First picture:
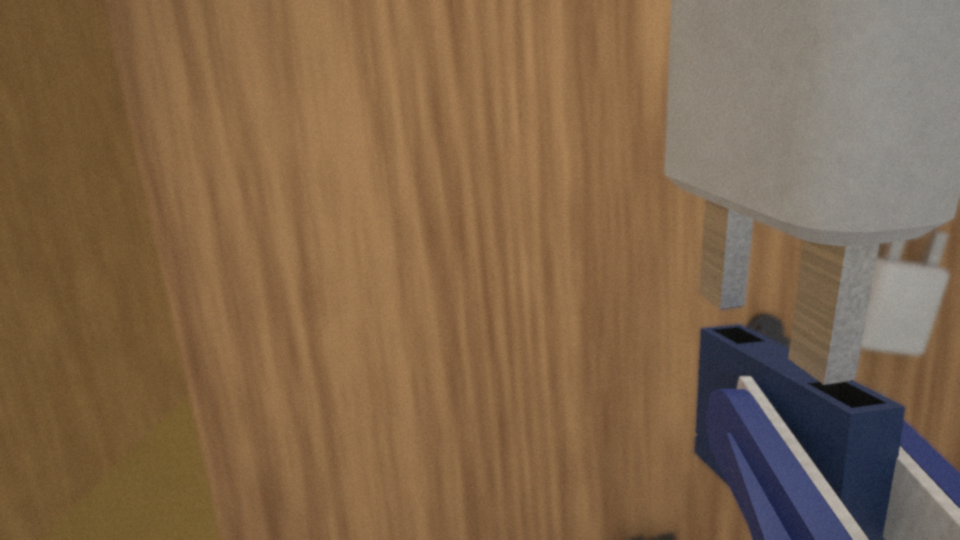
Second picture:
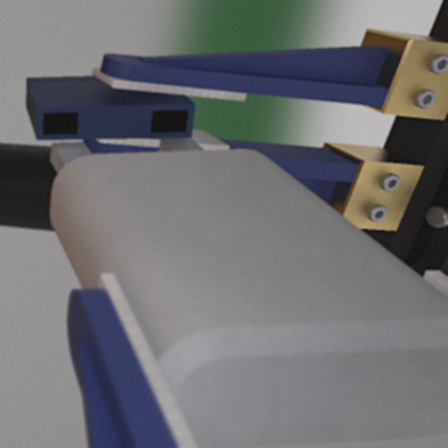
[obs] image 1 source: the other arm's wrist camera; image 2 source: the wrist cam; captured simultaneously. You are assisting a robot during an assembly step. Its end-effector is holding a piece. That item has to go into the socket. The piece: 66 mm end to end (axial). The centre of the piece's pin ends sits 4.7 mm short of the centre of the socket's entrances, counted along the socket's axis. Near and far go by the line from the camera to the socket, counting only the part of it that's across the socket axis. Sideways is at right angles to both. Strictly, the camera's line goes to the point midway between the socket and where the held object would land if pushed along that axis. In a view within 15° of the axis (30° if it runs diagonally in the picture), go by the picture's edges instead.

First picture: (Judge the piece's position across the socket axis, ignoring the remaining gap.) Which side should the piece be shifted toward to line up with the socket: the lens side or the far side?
the far side
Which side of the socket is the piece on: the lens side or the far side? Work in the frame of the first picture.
the lens side
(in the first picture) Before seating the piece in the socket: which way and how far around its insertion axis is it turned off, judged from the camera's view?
clockwise 2°
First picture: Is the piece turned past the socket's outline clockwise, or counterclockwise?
clockwise
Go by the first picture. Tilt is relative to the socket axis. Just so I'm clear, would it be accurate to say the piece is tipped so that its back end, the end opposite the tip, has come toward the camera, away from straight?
Yes
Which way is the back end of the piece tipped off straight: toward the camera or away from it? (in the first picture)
The back end is tipped toward the camera.
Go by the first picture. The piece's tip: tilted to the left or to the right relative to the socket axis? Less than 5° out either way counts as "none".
none
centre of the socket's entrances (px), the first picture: [784, 360]
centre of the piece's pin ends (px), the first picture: [764, 332]
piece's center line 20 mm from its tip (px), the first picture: [779, 192]
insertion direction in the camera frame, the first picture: [0.04, 0.97, 0.23]
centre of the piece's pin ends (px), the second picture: [119, 148]
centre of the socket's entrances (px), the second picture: [114, 122]
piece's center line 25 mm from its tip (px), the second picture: [171, 210]
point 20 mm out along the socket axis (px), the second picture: [139, 159]
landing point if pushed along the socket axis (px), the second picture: [114, 140]
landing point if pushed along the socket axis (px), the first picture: [761, 363]
